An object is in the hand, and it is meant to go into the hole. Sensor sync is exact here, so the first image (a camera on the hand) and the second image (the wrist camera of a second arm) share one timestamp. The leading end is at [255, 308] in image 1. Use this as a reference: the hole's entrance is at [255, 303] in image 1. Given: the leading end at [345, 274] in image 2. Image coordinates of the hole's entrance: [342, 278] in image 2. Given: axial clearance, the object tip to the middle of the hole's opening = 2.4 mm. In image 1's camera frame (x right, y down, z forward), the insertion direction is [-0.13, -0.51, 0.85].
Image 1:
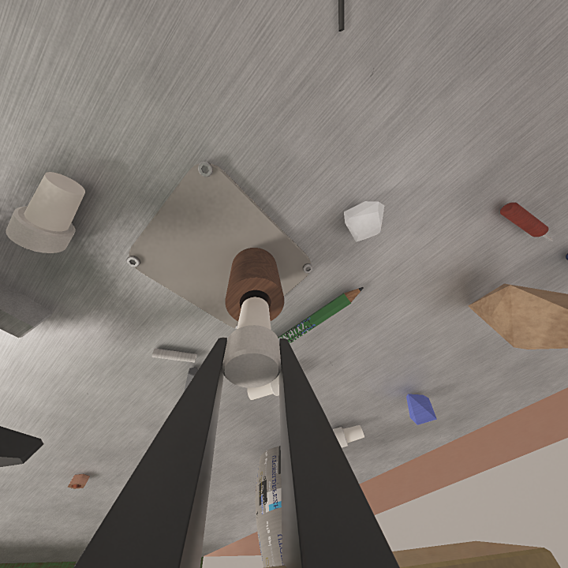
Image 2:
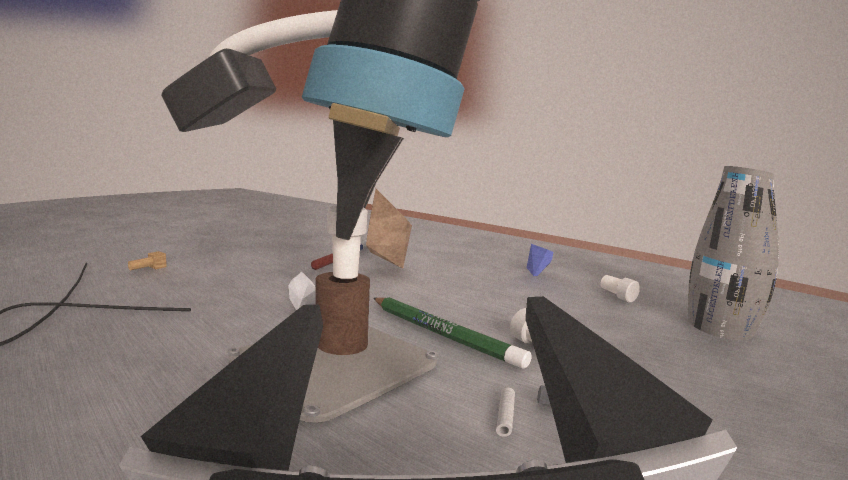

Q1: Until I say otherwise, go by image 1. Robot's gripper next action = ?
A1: Swing the object's back end 2° right, pivoting on its leading end. Shift the object 1.4 mm toward the camera. Then guide it straight in.
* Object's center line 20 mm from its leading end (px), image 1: [253, 337]
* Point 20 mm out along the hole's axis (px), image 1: [256, 331]
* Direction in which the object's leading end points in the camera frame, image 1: [-0.09, -0.51, 0.86]
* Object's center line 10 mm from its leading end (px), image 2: [346, 256]
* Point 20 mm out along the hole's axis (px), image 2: [344, 242]
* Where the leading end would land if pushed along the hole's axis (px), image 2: [345, 279]
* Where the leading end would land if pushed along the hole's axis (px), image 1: [255, 305]
